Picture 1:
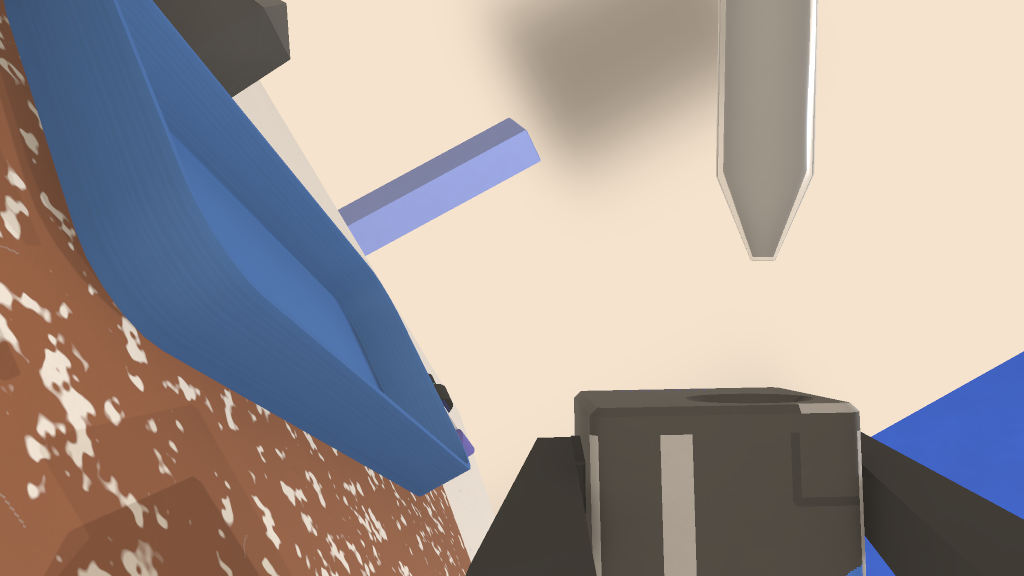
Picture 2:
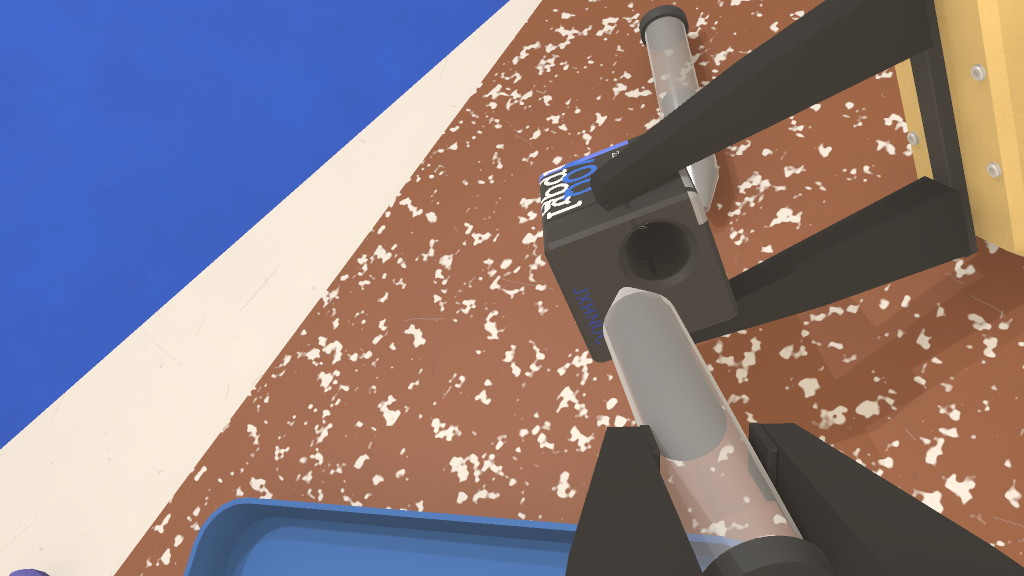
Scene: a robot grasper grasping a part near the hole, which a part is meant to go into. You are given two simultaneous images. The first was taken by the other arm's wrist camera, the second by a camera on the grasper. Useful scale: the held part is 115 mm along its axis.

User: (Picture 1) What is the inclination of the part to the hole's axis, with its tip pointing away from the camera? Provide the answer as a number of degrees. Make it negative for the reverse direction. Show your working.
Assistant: If it were straight, the part would be seen about 94° from end-on
It's seen about 89° from end-on
Its tail end leans 94 - 89 = 5° closer to the camera, so its tip points farther from the camera
So: 5
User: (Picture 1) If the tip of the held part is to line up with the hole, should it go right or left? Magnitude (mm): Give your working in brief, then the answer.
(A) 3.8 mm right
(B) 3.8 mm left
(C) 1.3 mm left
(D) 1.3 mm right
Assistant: Tip at (762, 260), hole at (748, 398)
Gap along the axis ≈ 27.7 mm
Pushed straight in, it lands at (767, 393)
Its miss has a component of 19.5 px right
Scale that way ≈ 5.16 px/mm
Offset = 19.5 / 5.16 = 3.8 mm
So: B
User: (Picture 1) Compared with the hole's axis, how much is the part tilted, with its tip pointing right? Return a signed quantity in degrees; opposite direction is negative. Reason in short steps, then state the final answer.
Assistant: Tip at (762, 260)
50 mm back along its center line: (767, 18)
If it were straight, that would be at (754, 26)
The difference has a component of 12.7 px right
At about 4.99 px/mm, that's 12.7 / 4.99 = 2.5 mm
Its tail end leans asin(2.5 / 50) = 3° that way, so its tip points left
So: -3
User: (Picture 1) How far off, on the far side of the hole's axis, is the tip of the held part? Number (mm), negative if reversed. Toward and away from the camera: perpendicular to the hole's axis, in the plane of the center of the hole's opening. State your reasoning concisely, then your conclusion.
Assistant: Picture 1: tip at (762, 260), hole at (748, 398)
Picture 2: tip at (626, 294), hole at (658, 254)
Let g be the gap along the axis, d the offset away from picture 1's camera, and s the offset to the right in picture 1
s ≈ 3.8 mm
In picture 1 it looks 28.5 mm out along the axis: 1.0 g + 0.08 d = 28.5
In picture 2 it looks -11.7 mm across the axis (right is positive): -0.98 d + 0.21 s = -11.7
Solving: g = 27.5 mm, d = 12.8 mm
So: 12.8
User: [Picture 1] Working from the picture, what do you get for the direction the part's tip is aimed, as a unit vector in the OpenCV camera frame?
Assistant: [0.00, 1.00, 0.05]
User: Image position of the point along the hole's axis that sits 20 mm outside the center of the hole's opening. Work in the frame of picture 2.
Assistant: (668, 287)
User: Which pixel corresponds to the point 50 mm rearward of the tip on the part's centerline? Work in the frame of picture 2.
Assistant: (672, 393)
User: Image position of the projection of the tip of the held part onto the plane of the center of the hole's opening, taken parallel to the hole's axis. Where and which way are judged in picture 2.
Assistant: (615, 248)
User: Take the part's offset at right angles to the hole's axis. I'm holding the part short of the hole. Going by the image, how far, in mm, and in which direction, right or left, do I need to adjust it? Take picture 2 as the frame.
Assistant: 12.0 mm, right
